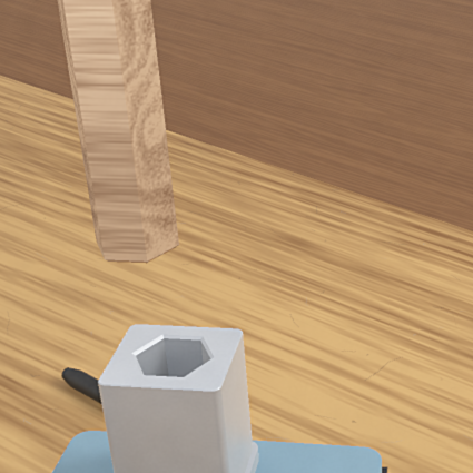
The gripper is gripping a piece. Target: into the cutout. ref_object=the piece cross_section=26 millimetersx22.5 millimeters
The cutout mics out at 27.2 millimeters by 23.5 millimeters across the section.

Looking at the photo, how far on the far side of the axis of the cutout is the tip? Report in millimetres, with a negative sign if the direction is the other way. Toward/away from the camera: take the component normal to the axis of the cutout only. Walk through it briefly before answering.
Tip at (138, 246), cutout at (172, 355)
Gap along the axis ≈ 53.3 mm
Pushed straight in, it lands at (158, 390)
Its miss has a component of 32.2 px closer to the camera
Scale that way ≈ 1.65 px/mm
Offset = 32.2 / 1.65 = 19.5 mm
Final answer: -19.5

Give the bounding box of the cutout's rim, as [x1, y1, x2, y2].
[136, 336, 209, 375]

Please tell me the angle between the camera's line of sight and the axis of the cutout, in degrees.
57

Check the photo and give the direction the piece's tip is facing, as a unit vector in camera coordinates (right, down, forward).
[0.03, 0.88, 0.47]

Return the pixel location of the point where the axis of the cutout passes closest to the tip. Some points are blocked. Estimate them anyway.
(155, 217)

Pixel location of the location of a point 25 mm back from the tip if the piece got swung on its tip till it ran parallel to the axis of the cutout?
(127, 170)
